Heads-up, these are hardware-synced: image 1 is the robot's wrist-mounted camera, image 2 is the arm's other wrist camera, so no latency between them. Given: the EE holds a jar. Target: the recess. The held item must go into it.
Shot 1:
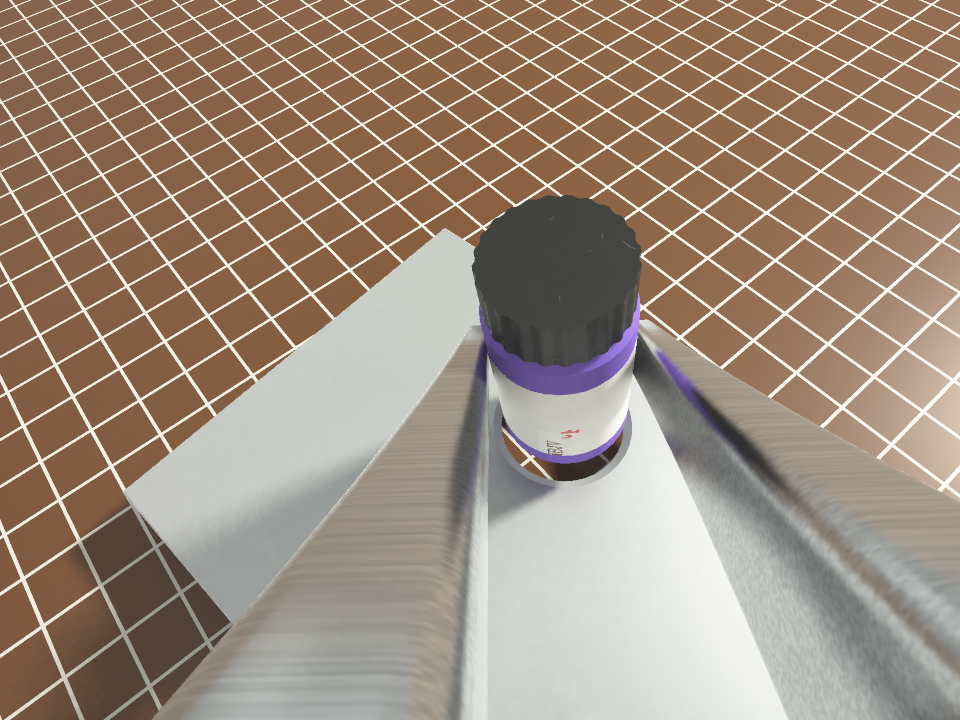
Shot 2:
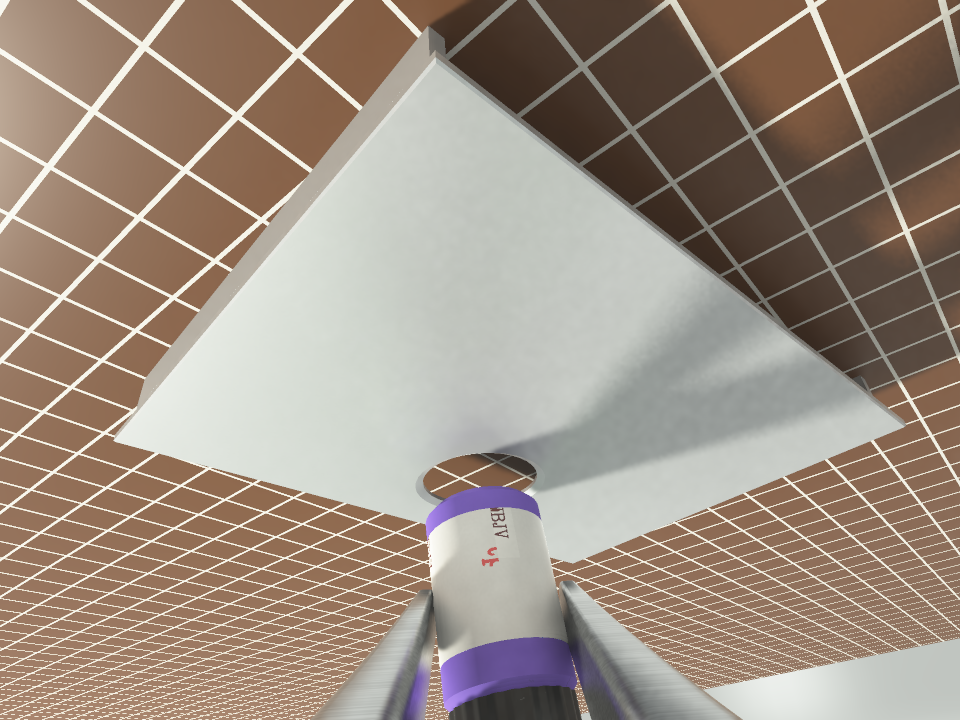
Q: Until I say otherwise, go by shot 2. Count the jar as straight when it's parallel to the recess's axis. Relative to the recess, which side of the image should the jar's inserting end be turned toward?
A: Right
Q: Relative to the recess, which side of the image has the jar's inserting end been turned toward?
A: Left
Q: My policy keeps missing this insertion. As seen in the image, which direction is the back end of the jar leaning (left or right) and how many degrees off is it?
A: Right, 5 degrees
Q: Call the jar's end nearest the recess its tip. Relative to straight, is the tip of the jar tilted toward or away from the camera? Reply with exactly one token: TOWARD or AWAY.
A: AWAY
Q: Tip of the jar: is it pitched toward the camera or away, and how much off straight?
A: Away, 3°
